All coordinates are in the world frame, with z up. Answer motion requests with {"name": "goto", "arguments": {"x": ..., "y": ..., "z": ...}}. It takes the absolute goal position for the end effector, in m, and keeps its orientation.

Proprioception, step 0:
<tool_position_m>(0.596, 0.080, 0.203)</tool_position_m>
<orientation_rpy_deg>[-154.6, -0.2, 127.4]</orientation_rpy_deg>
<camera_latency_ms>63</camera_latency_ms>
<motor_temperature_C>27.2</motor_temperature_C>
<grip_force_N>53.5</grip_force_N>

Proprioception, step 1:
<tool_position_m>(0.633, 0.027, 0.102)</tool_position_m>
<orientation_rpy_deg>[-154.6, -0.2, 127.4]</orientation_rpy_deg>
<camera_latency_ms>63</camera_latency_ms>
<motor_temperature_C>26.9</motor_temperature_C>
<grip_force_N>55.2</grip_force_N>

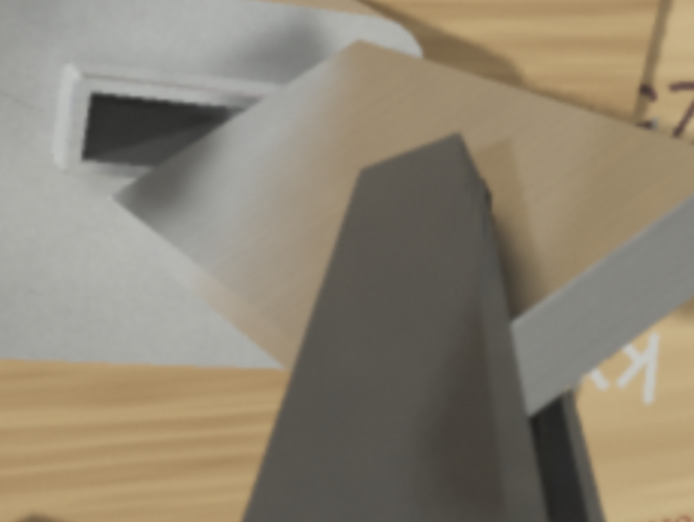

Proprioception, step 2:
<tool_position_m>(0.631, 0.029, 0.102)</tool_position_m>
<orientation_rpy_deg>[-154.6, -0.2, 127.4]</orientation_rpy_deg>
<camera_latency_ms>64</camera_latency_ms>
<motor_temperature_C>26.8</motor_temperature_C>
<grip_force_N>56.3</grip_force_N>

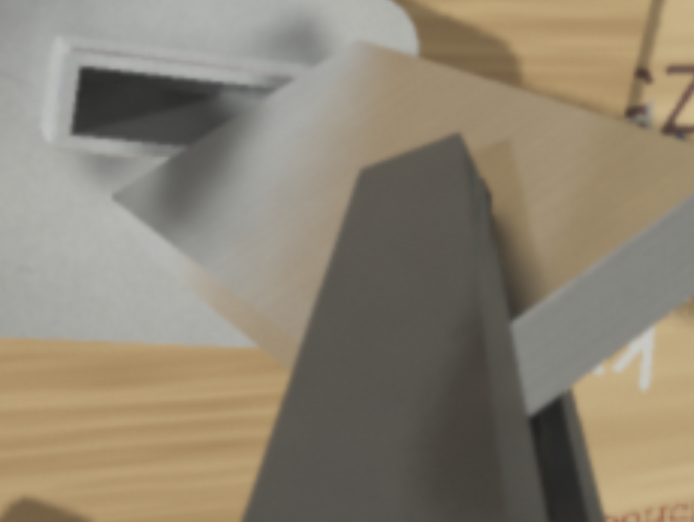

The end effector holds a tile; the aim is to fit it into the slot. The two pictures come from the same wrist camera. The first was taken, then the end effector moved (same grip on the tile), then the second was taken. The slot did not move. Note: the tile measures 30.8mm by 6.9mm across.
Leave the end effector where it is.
{"name": "goto", "arguments": {"x": 0.631, "y": 0.029, "z": 0.102}}
